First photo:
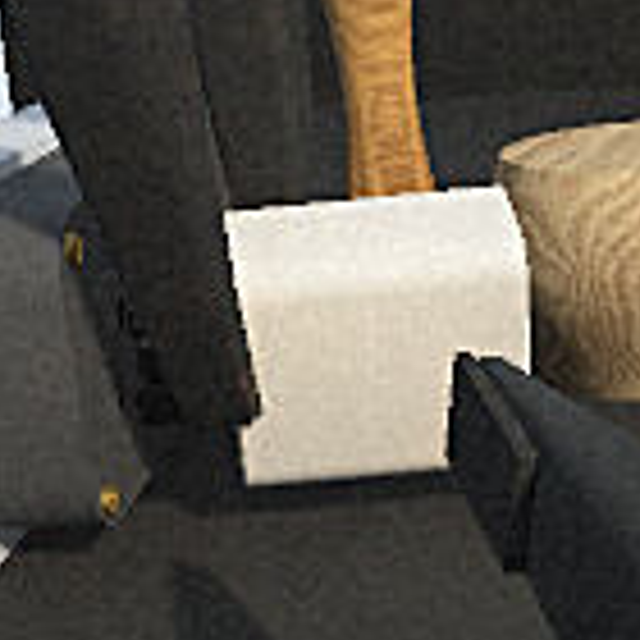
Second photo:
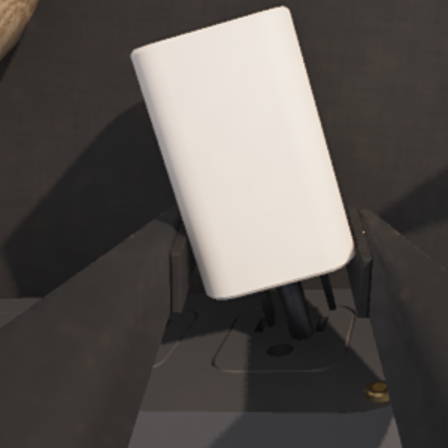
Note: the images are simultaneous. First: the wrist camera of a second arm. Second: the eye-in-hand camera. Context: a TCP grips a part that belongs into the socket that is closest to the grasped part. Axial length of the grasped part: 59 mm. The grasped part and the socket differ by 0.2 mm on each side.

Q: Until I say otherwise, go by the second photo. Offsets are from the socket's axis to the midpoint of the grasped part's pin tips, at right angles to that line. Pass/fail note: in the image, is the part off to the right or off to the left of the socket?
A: Off to the right
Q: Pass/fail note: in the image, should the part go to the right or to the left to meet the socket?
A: To the left
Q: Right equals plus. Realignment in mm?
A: -3.5 mm
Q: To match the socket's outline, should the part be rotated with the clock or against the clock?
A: with
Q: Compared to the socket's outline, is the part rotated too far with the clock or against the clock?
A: against
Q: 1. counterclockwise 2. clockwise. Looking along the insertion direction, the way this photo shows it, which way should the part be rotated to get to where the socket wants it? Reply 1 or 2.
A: 2
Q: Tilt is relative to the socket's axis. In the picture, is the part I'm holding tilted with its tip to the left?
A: No
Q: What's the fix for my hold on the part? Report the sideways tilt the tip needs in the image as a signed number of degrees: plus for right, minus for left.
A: -8.8°
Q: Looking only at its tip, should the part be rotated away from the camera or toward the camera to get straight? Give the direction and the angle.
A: Away from the camera, 2.7°
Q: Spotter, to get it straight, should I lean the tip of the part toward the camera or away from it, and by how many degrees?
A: Away from the camera, 2.7°
